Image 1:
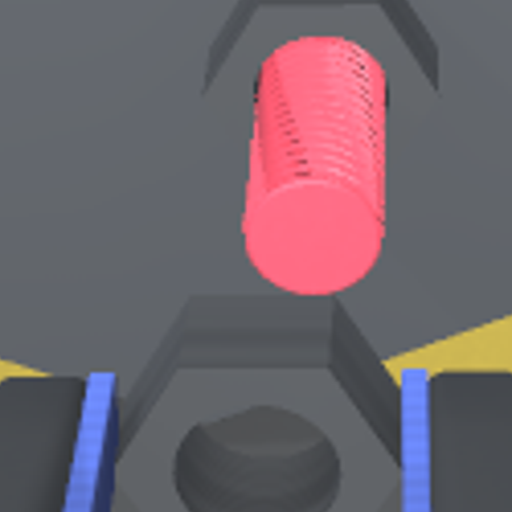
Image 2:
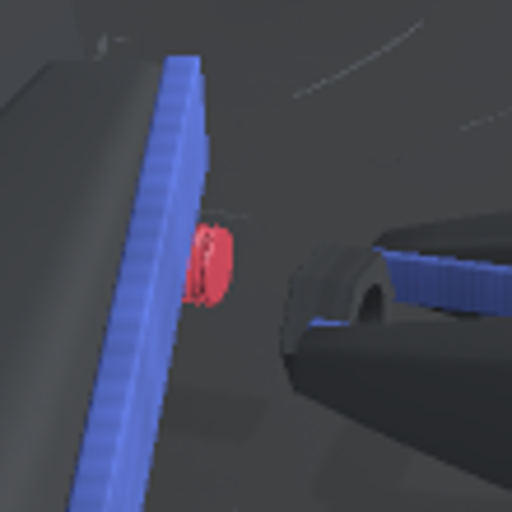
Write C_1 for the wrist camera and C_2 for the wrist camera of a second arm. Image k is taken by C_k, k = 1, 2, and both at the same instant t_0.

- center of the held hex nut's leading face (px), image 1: [266, 392]
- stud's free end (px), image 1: [313, 239]
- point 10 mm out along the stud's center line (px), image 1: [307, 343]
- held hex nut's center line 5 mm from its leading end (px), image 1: [259, 451]
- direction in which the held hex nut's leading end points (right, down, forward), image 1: [-0.01, -0.42, 0.91]
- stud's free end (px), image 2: [219, 266]
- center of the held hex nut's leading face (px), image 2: [305, 317]
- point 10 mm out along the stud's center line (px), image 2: [313, 279]
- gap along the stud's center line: 10.0 mm
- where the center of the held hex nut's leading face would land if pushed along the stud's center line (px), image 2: [211, 305]
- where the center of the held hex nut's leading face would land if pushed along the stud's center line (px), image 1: [275, 286]
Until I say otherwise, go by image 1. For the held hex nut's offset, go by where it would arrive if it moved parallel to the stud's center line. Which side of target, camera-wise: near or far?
Far.
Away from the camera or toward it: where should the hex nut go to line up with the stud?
Toward it
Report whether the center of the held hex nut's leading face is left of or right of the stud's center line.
left
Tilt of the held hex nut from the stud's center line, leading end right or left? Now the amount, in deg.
right, 1°
